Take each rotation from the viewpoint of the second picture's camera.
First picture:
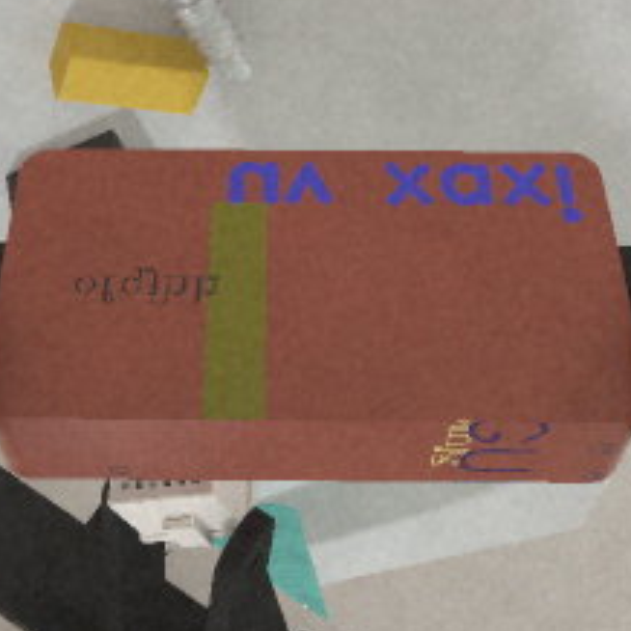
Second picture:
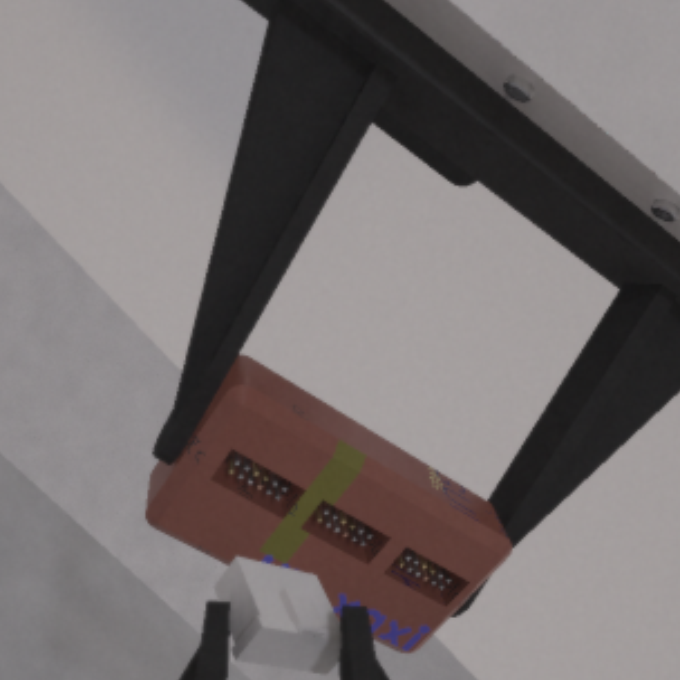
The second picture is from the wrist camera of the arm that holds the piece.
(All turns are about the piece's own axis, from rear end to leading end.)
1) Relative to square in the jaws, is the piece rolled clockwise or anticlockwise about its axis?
Clockwise

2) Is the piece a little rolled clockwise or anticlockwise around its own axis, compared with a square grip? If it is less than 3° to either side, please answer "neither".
Clockwise
